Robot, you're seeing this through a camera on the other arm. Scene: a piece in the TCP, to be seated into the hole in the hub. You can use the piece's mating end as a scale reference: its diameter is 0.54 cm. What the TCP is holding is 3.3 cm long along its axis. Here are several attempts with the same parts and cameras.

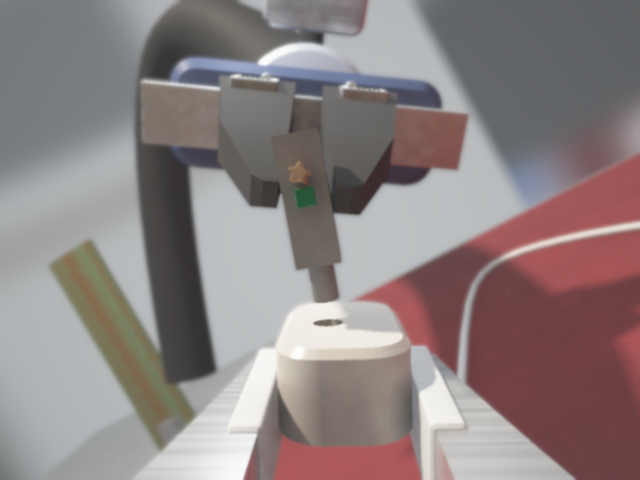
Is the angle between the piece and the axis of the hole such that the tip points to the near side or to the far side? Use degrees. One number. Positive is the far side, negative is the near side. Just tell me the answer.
1
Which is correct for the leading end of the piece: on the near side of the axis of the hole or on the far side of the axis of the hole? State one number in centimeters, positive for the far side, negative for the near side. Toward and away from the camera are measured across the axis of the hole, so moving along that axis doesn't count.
0.16
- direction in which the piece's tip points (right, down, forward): [0.18, 0.98, 0.09]

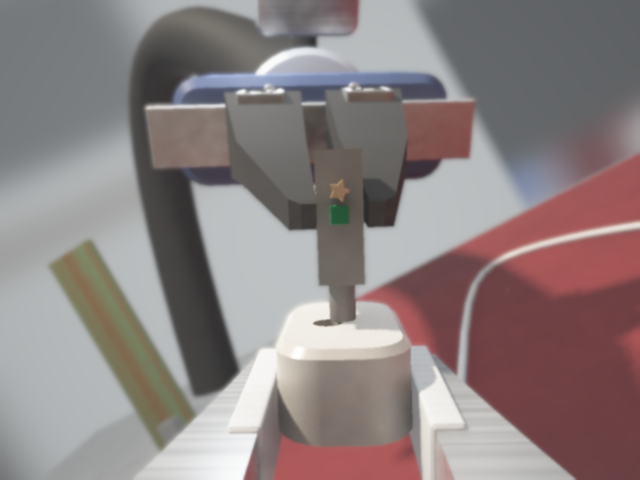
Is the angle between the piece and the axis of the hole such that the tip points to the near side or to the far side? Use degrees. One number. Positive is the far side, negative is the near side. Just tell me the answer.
0
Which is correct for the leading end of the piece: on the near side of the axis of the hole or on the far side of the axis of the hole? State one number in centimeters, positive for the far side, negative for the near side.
0.10
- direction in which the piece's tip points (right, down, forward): [0.03, 1.00, 0.07]

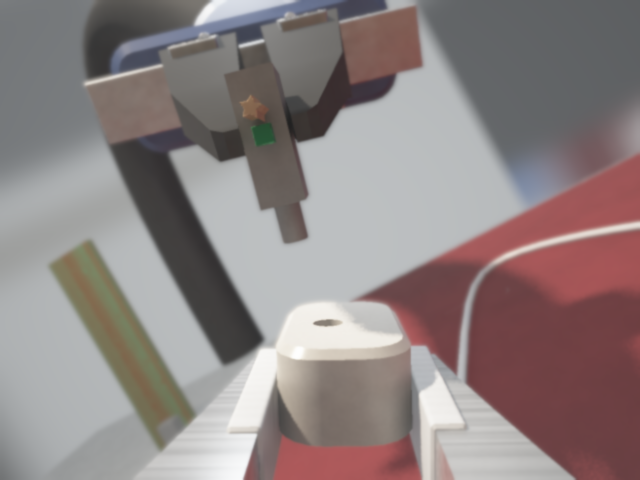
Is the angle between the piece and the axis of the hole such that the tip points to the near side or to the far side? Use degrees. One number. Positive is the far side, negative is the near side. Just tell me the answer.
5
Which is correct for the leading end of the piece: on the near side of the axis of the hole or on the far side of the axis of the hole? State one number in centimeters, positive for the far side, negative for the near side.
0.24
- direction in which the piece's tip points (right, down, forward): [0.24, 0.96, 0.16]

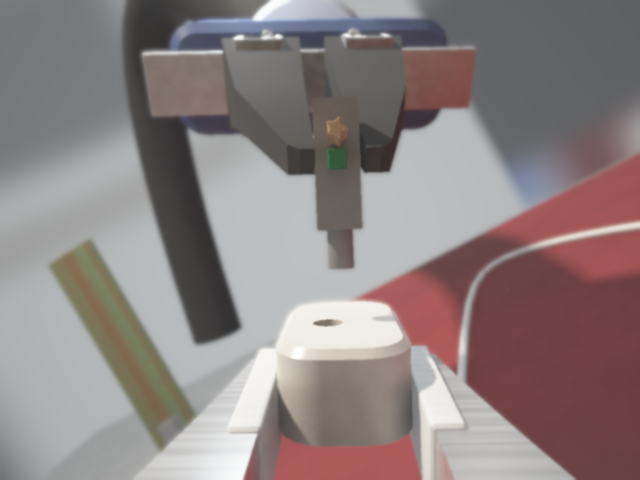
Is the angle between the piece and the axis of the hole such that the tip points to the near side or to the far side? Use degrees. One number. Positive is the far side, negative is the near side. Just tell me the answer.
-4
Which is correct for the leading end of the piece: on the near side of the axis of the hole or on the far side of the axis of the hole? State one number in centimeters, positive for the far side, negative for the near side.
0.30
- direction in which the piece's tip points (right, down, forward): [0.04, 1.00, 0.01]

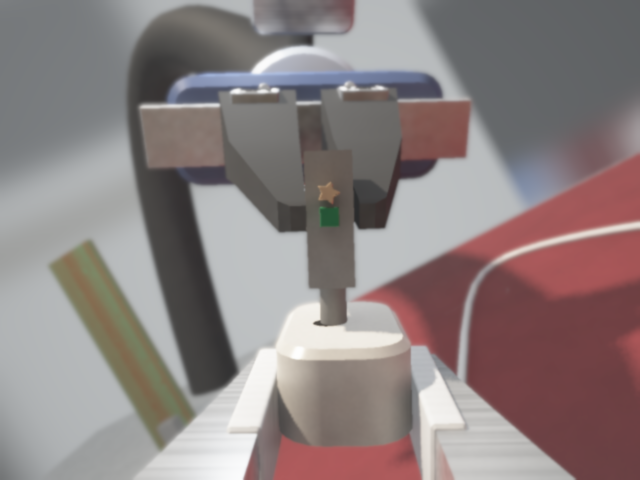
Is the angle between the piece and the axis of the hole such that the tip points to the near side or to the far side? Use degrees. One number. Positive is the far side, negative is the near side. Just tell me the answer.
0
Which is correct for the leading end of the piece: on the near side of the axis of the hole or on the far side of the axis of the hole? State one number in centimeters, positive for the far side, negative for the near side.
-0.03
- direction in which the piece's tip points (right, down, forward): [0.03, 1.00, 0.07]
